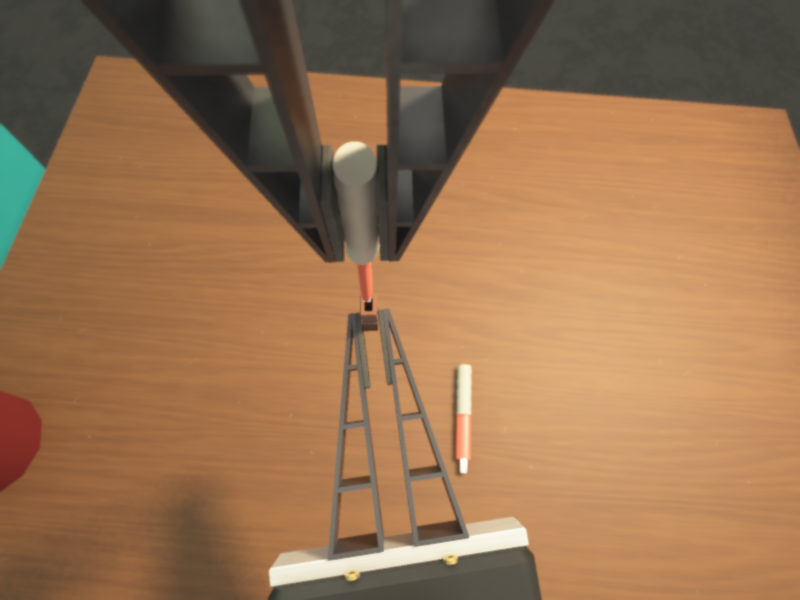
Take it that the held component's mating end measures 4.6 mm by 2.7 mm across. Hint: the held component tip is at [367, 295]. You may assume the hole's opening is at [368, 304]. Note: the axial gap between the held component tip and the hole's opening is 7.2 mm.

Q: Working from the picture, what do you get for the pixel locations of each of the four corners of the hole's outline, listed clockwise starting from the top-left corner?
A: [363, 298], [372, 298], [372, 311], [363, 311]

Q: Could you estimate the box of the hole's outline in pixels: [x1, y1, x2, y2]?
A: [363, 298, 372, 311]

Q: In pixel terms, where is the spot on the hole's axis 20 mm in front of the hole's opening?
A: [365, 285]

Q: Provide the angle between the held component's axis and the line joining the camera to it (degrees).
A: 19 degrees

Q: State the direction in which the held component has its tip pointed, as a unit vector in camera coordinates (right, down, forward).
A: [-0.04, 0.32, 0.95]

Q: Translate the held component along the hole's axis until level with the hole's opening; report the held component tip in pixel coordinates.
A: [367, 302]

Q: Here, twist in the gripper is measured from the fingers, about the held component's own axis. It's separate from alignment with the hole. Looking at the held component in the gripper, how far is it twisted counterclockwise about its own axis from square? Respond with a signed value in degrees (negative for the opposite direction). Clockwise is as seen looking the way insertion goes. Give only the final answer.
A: 0

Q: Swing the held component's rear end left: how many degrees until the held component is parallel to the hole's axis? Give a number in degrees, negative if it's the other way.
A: +1

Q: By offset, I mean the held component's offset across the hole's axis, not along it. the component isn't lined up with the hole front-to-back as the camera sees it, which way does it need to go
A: forward, toward the camera

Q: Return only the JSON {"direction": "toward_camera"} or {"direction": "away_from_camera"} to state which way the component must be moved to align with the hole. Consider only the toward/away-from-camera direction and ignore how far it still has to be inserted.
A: {"direction": "toward_camera"}
